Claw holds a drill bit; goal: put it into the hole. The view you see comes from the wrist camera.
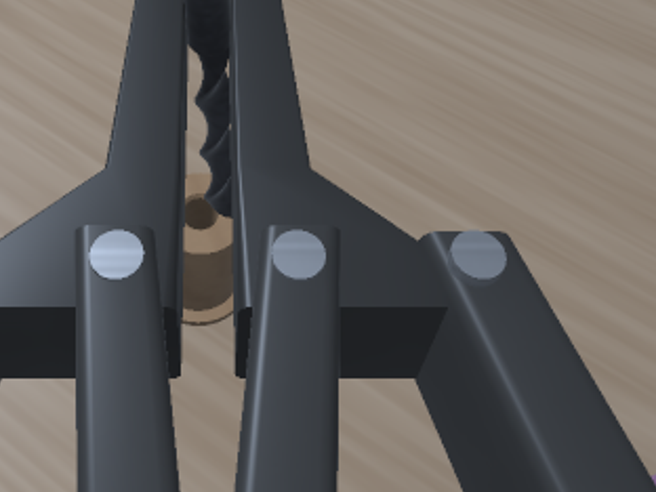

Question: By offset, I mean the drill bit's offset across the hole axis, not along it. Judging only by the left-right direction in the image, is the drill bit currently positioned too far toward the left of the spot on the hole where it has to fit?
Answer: No
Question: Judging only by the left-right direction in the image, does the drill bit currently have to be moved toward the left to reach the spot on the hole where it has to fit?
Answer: Yes
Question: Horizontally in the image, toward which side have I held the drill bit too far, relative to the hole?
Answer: The right.
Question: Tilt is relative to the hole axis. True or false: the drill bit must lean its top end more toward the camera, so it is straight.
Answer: False
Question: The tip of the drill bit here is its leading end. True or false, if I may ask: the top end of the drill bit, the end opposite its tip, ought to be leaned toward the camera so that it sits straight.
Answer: False
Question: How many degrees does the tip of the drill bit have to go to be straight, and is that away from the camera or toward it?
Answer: 4°, toward the camera
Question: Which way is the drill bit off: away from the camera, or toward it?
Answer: toward
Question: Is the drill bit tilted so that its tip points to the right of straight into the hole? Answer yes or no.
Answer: yes
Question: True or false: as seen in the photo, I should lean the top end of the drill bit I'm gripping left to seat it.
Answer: False
